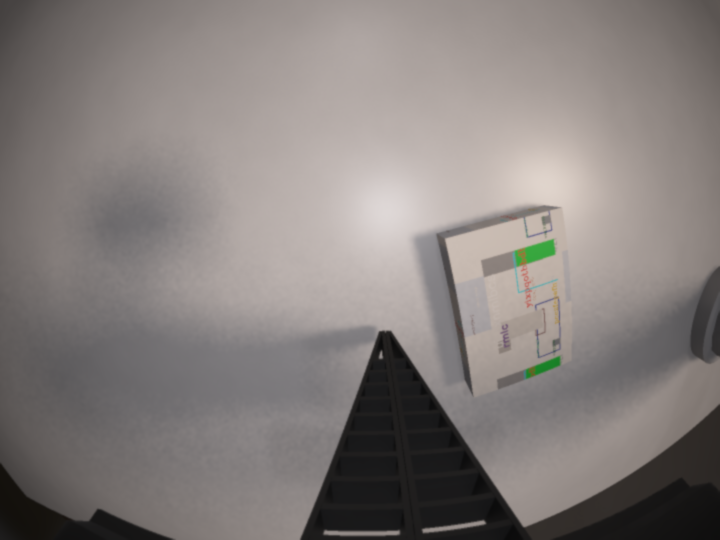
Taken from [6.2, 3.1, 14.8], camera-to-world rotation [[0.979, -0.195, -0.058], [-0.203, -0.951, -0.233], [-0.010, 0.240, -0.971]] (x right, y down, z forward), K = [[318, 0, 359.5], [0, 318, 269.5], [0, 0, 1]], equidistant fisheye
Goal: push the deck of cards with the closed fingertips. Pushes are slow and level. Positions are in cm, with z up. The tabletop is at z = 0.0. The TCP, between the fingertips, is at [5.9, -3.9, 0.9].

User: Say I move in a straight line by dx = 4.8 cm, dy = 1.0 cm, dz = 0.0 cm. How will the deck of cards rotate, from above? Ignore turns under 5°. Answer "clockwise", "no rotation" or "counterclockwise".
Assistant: clockwise

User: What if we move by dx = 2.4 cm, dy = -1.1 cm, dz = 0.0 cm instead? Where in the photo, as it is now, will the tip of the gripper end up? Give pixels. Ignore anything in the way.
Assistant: [435, 347]

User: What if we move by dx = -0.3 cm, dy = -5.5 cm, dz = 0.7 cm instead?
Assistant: [397, 430]
